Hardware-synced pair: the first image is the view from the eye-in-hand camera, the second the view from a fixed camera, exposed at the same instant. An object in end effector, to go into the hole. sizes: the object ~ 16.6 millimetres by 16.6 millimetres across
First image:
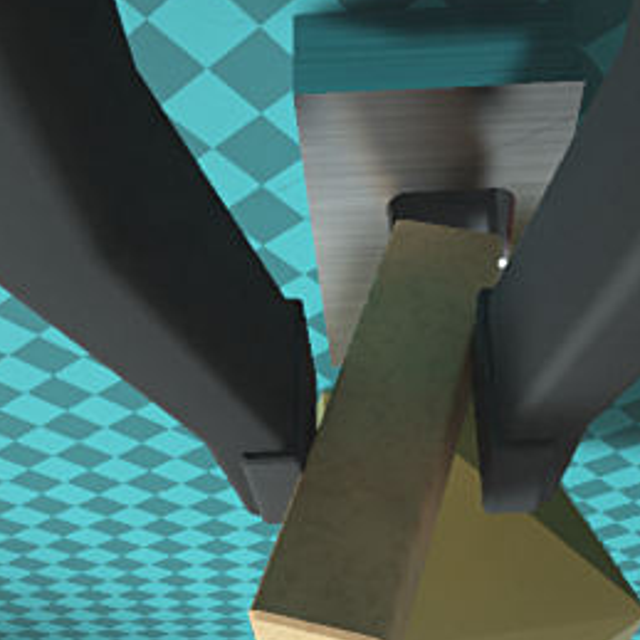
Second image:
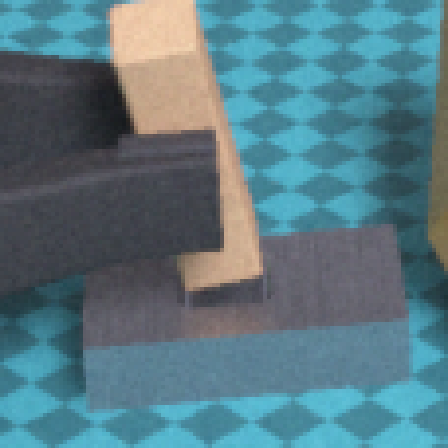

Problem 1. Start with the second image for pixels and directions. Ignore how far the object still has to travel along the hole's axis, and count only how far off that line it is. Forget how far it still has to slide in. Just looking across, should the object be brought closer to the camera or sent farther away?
farther away
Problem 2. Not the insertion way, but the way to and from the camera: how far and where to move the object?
1 mm farther from the camera
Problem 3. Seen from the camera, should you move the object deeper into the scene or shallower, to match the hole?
Deeper
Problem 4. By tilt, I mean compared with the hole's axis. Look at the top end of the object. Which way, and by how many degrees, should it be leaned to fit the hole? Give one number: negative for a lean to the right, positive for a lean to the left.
-8°
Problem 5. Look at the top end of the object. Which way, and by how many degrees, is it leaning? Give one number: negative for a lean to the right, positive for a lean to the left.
+8°
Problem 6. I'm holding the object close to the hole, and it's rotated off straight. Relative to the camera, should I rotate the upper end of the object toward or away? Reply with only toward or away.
away
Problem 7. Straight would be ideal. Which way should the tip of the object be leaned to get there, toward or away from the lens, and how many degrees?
Toward the lens, 17°
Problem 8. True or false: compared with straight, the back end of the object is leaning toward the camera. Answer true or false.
true
